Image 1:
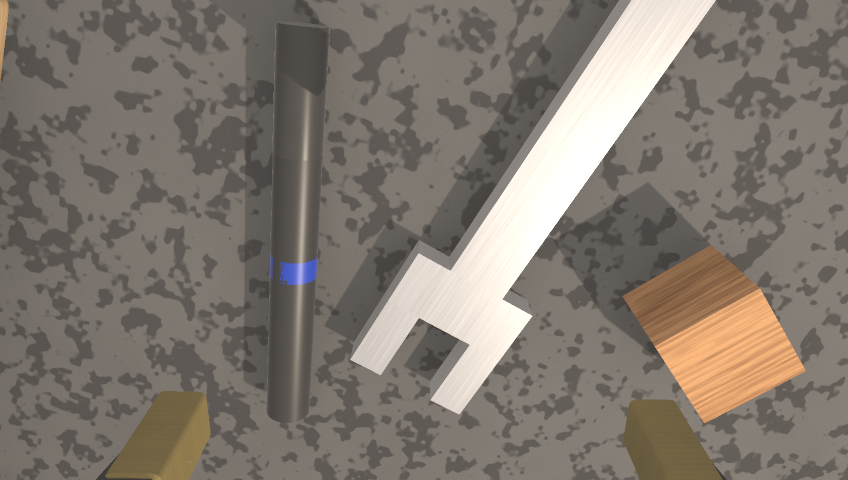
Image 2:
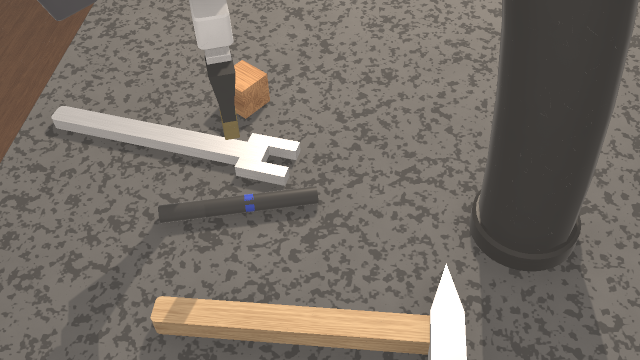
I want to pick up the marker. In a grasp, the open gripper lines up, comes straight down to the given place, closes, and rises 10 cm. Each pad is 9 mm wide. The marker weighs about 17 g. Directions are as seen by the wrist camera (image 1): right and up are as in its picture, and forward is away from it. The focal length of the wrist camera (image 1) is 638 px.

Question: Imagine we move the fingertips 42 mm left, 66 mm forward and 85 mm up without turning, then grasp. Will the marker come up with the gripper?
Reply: Yes.

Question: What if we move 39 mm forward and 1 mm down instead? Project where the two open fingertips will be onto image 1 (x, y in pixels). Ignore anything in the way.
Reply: [257, 380] and [580, 385]

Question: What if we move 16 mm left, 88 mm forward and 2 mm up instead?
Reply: [246, 338] and [499, 343]

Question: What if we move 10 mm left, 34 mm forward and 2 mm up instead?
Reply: [214, 371] and [547, 377]
